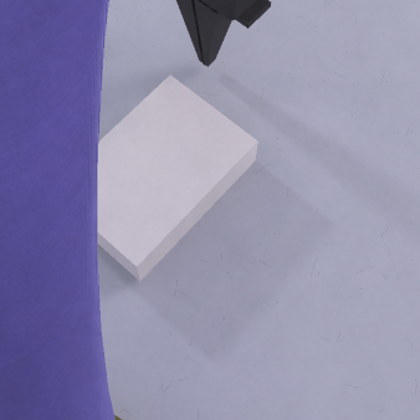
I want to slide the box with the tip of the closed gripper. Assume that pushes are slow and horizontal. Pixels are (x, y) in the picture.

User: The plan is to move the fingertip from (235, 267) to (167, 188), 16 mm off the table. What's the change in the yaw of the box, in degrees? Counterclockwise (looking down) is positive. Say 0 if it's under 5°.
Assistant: 0
